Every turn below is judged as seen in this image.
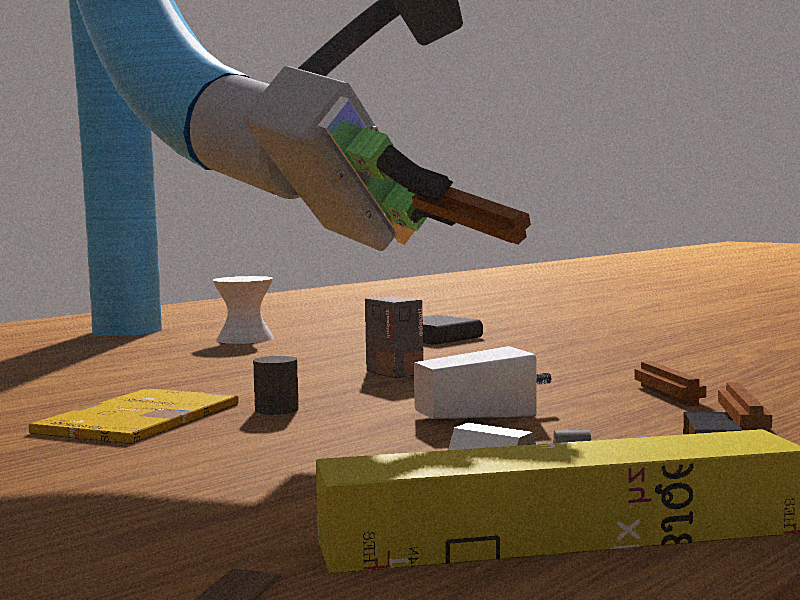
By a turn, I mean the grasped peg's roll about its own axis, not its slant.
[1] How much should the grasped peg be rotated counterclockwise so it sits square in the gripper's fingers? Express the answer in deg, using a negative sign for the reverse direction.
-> +16
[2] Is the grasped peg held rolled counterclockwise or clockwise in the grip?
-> Clockwise
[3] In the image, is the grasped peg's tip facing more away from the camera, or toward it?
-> Toward
